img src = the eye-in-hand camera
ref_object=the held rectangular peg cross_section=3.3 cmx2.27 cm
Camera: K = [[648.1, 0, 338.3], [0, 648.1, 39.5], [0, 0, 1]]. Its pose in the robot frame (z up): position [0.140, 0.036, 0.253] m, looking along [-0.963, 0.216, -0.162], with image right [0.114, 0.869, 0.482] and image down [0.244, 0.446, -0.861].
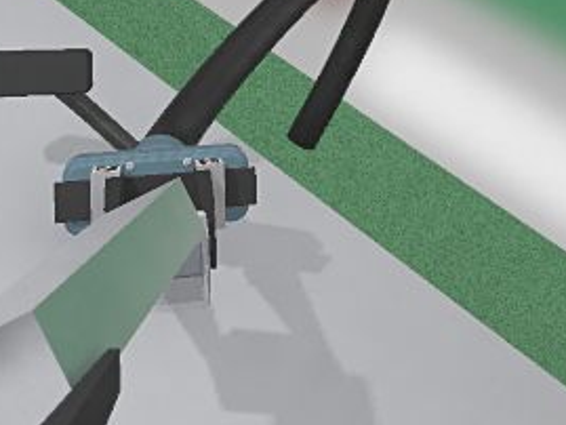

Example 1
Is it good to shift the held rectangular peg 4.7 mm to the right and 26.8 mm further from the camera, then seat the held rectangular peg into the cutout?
Not yet. Tilt the held rectangular peg's back end 14° to the right, pivoting on its tip. Twist it 25° clockwise, as seen from its back end. Then make that move, and guide it straight in.
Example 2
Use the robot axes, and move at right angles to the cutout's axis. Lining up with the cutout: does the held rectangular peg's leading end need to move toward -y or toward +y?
+y
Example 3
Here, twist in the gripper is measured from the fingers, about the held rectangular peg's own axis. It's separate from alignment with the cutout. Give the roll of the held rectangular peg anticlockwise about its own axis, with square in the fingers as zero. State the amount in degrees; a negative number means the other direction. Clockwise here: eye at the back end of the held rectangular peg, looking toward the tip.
25
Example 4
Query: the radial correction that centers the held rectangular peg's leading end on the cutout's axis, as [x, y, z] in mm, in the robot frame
[6.1, 13.6, -22.8]
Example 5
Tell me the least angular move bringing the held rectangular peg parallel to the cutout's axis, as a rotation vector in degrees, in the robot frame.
[-3, -6, 12]
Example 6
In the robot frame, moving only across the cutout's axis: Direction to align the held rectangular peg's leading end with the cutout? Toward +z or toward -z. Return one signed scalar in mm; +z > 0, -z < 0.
-22.8
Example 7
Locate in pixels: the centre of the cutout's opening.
[160, 276]
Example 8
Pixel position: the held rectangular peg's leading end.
[154, 222]
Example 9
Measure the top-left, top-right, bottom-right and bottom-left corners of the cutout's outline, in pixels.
[115, 251], [202, 243], [203, 300], [116, 310]
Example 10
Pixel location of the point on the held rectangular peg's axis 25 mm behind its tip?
[133, 243]
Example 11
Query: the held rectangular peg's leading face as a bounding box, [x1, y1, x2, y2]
[102, 177, 205, 267]
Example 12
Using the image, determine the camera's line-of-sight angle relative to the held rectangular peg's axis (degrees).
23
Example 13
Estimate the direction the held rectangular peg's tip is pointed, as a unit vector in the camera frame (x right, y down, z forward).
[0.01, -0.02, 1.00]
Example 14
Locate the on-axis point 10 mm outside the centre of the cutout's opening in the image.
[159, 285]
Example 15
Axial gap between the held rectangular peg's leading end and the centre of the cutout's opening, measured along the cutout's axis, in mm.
16.5 mm
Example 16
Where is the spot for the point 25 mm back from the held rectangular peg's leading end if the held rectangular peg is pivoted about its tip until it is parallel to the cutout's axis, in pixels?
[151, 243]
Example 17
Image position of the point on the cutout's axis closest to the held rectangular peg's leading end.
[158, 292]
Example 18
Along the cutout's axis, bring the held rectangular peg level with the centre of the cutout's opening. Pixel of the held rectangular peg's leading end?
[155, 210]
